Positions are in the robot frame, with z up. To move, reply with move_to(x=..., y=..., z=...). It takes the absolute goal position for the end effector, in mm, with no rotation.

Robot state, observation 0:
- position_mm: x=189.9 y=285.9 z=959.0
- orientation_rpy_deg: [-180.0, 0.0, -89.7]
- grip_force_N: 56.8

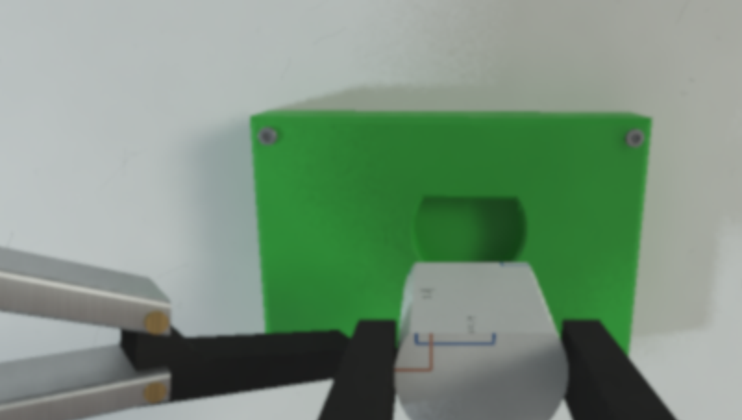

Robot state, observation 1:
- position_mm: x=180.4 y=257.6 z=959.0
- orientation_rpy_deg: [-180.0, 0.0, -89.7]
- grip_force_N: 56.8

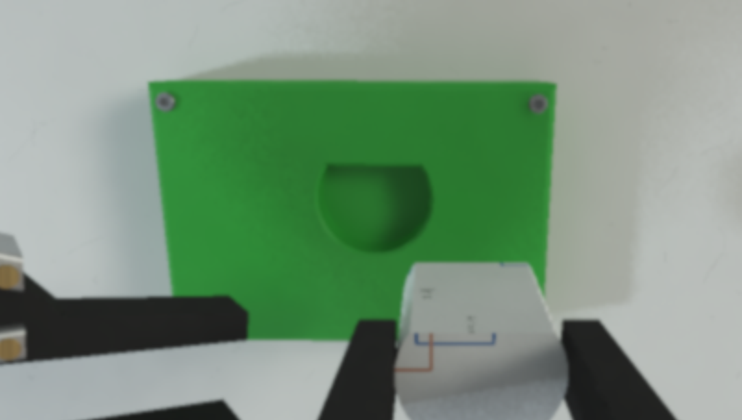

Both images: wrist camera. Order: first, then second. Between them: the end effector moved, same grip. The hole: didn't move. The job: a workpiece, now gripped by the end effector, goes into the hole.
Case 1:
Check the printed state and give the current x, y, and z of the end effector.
x=180.4 y=257.6 z=959.0
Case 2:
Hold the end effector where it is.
move_to(x=180.4, y=257.6, z=959.0)
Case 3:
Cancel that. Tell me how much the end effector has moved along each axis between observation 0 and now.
x=-9.5 y=-28.3 z=0.0
